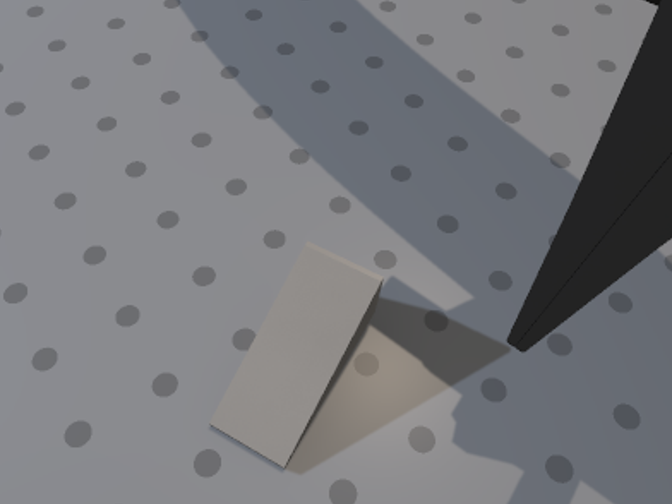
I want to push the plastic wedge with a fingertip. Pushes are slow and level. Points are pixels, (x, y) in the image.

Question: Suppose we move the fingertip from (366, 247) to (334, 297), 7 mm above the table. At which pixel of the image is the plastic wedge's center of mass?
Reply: (309, 335)

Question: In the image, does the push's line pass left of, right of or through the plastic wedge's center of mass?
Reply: Through it

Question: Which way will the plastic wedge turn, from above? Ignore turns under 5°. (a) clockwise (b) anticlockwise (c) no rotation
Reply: c
